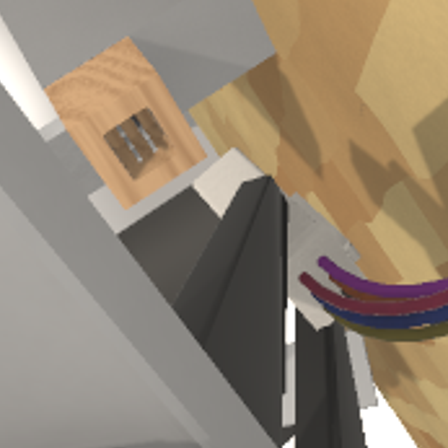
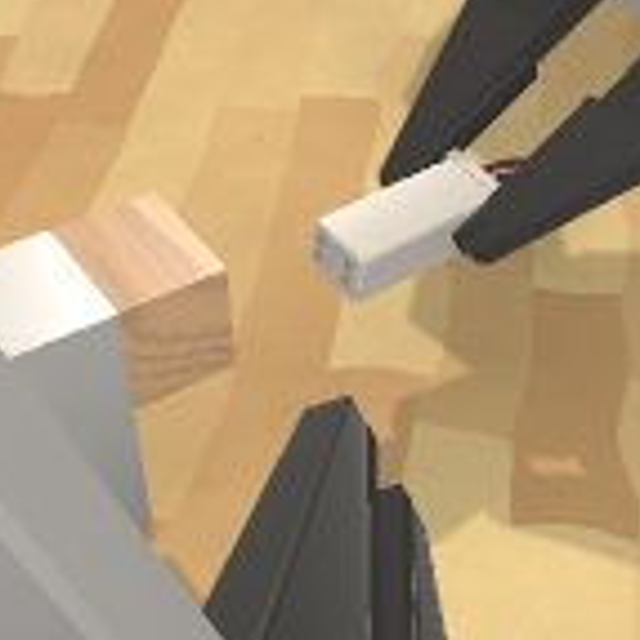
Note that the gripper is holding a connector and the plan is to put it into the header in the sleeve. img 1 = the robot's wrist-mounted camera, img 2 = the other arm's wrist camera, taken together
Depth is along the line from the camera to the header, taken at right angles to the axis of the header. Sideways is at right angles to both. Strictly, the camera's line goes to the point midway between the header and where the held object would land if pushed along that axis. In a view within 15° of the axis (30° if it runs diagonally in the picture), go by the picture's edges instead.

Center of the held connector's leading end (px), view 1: [232, 188]
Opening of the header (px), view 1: [141, 144]
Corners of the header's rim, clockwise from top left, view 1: [101, 135], [148, 105], [178, 153], [134, 182]
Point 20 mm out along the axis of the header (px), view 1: [185, 209]
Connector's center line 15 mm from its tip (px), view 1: [277, 233]
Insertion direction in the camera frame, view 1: [-0.45, -0.51, 0.73]
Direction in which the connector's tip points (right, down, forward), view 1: [-0.45, -0.41, 0.79]
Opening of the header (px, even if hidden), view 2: [195, 278]
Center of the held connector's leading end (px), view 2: [335, 262]
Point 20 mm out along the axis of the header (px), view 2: [323, 226]
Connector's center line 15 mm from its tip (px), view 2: [414, 224]
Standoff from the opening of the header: 21.8 mm
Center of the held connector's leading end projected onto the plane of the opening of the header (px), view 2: [200, 320]
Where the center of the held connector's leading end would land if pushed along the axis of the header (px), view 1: [179, 119]

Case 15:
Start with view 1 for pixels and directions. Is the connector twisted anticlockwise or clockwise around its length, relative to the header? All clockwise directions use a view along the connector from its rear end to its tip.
Anticlockwise

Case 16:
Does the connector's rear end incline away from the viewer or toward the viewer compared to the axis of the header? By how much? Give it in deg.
6.3° toward

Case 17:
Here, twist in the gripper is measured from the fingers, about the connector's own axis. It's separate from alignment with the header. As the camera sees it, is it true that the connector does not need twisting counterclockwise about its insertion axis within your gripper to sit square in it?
Yes

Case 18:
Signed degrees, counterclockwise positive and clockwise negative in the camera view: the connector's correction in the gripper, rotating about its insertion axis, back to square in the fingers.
-7.0°

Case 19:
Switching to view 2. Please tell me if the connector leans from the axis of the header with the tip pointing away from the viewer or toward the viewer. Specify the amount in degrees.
6.7° toward

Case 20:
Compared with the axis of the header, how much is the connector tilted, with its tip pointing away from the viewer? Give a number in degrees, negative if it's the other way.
-6.7
